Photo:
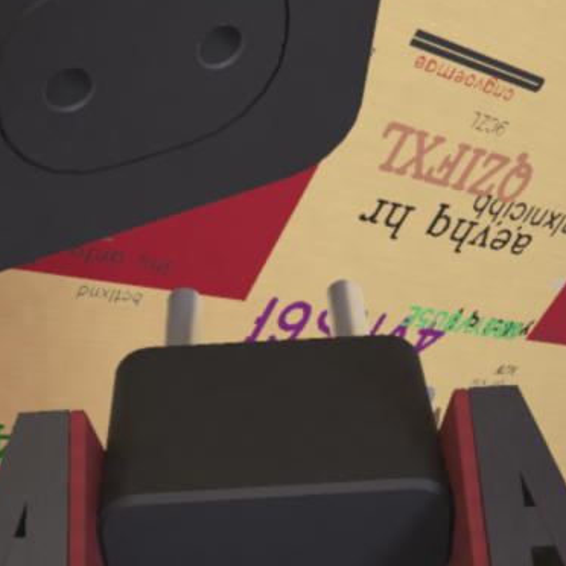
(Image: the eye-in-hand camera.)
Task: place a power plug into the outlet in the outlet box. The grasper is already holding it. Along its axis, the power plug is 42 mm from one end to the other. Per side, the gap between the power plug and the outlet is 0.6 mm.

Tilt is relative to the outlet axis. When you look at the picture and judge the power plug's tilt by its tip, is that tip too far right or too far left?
The tip is too far right.
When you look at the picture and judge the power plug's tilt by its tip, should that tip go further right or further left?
The tip should go further left.
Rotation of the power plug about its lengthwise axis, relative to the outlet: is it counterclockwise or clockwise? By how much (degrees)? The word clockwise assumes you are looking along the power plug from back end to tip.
0°
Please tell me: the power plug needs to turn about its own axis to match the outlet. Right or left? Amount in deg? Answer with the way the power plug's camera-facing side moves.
0°
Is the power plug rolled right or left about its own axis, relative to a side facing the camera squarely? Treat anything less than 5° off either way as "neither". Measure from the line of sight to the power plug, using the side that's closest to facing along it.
neither
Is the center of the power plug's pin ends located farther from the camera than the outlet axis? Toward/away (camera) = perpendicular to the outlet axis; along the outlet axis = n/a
Yes
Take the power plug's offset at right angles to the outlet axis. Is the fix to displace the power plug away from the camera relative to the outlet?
No
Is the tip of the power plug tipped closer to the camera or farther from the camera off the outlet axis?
Farther
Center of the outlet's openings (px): (147, 68)
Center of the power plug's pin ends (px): (264, 297)
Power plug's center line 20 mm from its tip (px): (270, 398)
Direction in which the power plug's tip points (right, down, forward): [-0.07, -0.63, 0.77]
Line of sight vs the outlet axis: 47°
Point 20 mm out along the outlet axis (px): (219, 190)
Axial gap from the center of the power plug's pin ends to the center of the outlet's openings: 25.8 mm
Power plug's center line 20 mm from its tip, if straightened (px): (341, 430)
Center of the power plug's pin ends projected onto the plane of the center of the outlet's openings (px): (177, 146)
